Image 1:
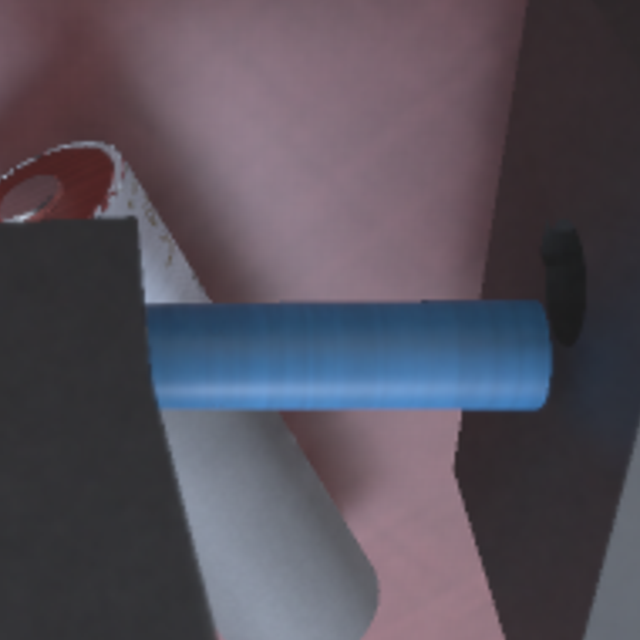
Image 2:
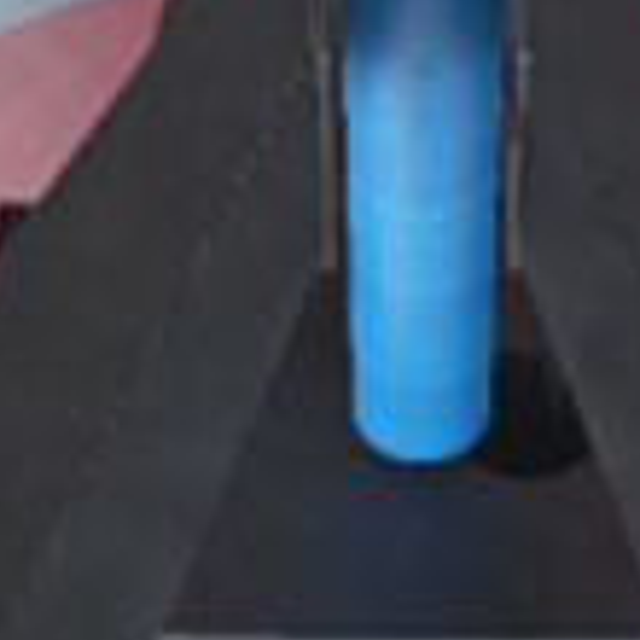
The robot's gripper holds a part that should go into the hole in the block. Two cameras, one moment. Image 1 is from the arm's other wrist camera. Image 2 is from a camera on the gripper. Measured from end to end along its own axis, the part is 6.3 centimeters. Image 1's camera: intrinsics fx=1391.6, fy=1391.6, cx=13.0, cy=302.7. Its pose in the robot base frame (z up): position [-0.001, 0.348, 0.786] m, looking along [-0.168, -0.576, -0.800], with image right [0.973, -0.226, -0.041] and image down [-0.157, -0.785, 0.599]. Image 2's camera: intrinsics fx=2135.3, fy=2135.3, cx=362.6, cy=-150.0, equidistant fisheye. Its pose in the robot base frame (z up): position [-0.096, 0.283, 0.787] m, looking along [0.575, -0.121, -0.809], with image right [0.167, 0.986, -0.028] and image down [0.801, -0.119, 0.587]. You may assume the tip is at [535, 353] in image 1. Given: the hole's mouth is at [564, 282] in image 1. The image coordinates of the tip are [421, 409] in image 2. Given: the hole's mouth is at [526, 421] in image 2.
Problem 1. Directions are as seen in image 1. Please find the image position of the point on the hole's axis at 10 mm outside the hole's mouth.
[443, 286]
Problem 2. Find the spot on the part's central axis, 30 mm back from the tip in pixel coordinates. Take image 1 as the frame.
[189, 356]
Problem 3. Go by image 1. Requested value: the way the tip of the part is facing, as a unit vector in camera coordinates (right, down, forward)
[0.99, -0.01, -0.11]
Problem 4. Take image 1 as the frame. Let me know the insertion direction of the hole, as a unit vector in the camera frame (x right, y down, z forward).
[1.00, -0.03, -0.08]
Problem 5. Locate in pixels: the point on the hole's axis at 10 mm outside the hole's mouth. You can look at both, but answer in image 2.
[532, 331]
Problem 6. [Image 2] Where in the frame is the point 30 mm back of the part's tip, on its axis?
[423, 92]
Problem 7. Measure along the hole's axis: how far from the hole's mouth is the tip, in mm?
1 mm
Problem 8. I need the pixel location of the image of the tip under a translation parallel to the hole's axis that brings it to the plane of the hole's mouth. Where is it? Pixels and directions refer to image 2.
[421, 420]
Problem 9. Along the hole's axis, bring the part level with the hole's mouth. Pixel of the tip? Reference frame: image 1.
[550, 353]
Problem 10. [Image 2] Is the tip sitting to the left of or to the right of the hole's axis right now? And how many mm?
left, 8 mm
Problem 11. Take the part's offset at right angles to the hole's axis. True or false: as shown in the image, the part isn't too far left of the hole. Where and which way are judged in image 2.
False
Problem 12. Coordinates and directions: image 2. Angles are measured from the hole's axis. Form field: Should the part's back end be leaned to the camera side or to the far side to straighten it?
The back end should be leaned 2° to the camera side.
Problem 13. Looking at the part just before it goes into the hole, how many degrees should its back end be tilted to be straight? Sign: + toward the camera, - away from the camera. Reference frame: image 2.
+2°
